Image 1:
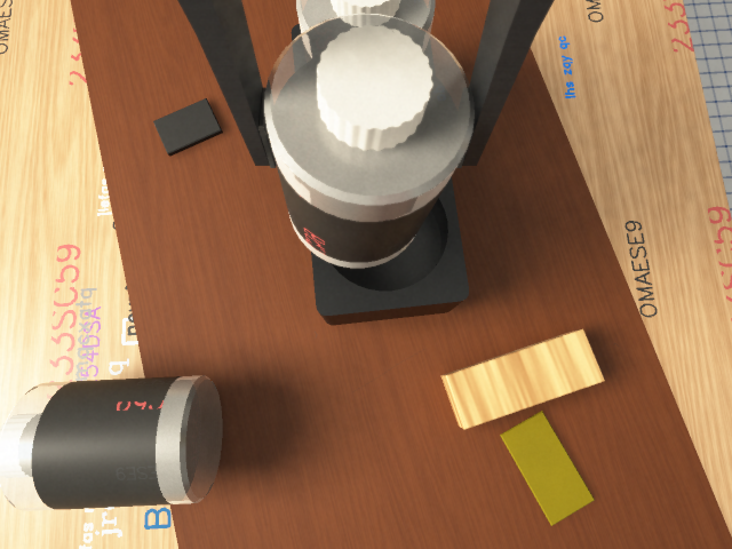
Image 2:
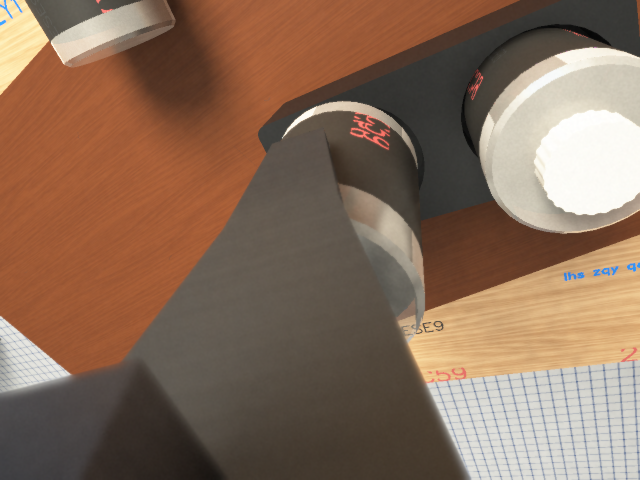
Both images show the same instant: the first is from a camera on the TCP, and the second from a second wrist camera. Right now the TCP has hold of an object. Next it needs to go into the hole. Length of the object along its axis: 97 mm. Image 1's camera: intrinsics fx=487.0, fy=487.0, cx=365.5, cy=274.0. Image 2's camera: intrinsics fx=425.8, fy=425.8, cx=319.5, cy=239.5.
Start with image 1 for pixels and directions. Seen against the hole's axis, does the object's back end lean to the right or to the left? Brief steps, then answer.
Leading end at [356, 203]
50 mm back along its center line: [363, 155]
If it were straight, that would be at [353, 154]
The difference has a component of 10.1 px to the right
At about 2.82 px/mm, that's 10.1 / 2.82 = 3.6 mm
Its back end leans asin(3.6 / 50) = 4° that way, so its leading end points to the left
So: right

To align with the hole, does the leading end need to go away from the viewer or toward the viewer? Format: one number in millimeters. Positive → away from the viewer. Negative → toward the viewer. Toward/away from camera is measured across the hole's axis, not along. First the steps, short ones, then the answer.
Image 1: leading end at [356, 203], hole at [384, 228]
Image 2: leading end at [345, 169], hole at [358, 169]
Let g be the gap along the axis, d the offset away from image 1's camera, and s the offset to the right in image 1
s ≈ -13.9 mm
In image 1 it looks 9.5 mm out along the axis: 0.3 g + 0.95 d + 0.09 s = 9.5
In image 2 it looks 1.2 mm out along the axis: 0.4 g - 0.42 d + 0.81 s = 1.2
Solving: g = 32.3 mm, d = 1.1 mm
So: -1.1

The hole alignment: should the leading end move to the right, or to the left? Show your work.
Leading end at [356, 203], hole at [384, 228]
Gap along the axis ≈ 32.5 mm
Pushed straight in, it lands at [357, 225]
Its miss has a component of 26.7 px to the left
Scale that way ≈ 1.92 px/mm
Offset = 26.7 / 1.92 = 13.9 mm
So: right
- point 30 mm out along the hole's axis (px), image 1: [386, 208]
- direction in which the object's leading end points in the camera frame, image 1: [-0.07, 0.20, 0.98]
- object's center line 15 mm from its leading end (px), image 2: [342, 186]
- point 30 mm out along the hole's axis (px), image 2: [351, 195]
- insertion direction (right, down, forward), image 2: [0.18, -0.53, 0.83]
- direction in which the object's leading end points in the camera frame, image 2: [0.16, -0.59, 0.79]
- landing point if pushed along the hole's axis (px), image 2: [354, 144]
